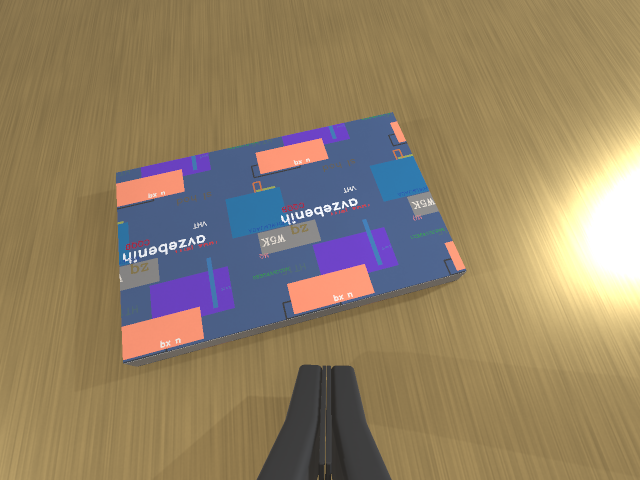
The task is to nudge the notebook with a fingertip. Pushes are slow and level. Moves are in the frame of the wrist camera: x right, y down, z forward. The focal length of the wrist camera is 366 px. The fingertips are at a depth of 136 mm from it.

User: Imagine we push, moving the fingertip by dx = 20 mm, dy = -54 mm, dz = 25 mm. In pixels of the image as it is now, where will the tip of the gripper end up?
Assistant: (370, 242)

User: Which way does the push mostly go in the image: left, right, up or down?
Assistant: up

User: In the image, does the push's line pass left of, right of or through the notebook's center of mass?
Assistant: Right of it

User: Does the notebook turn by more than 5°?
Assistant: Yes

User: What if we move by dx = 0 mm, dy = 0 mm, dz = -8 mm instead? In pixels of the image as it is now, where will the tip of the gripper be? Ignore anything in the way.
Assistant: (326, 399)
